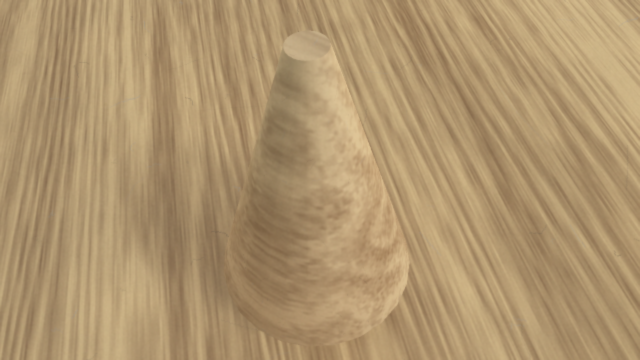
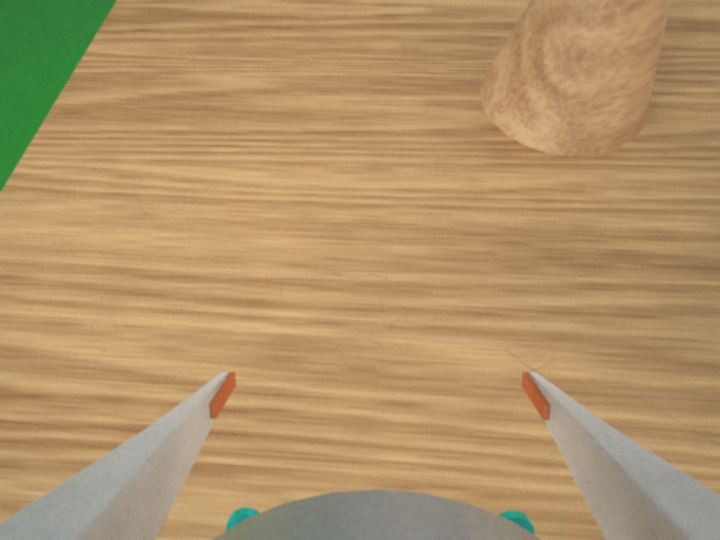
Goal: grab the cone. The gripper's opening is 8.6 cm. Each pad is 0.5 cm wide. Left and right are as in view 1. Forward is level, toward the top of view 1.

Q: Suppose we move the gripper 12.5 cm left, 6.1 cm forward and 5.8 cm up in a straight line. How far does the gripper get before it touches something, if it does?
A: All the way
